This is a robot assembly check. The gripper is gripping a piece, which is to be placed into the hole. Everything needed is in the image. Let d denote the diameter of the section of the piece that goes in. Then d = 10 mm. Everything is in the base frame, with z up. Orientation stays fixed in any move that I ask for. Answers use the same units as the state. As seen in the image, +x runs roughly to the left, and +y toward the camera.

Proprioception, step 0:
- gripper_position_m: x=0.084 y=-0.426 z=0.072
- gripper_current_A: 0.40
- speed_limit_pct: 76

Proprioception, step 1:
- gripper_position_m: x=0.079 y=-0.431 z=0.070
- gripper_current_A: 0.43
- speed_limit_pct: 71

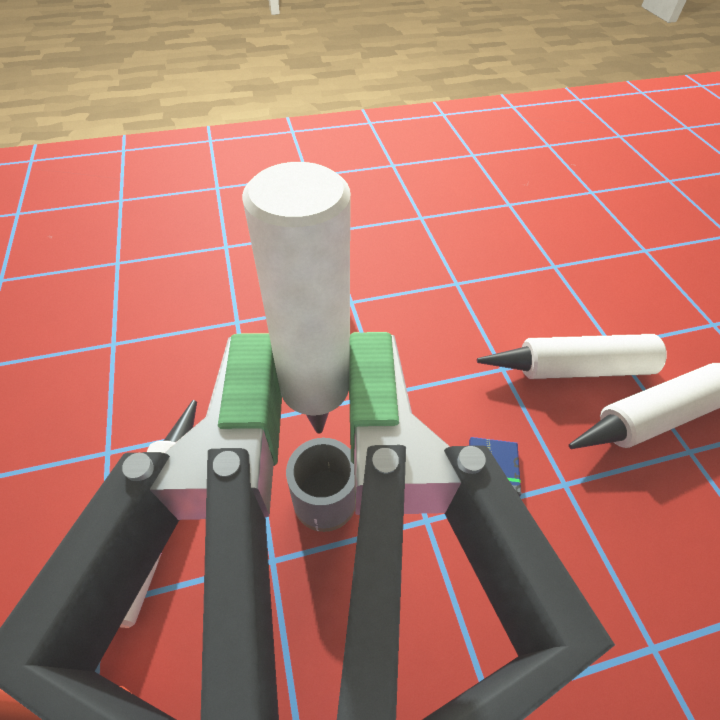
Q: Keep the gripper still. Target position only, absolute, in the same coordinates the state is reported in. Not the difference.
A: x=0.079 y=-0.431 z=0.070
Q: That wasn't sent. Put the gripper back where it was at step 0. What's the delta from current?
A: x=0.005 y=0.005 z=0.002
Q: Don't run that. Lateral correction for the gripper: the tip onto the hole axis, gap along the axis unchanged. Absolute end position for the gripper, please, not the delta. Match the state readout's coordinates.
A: x=0.079 y=-0.430 z=0.070
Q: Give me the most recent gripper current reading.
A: 0.43 A
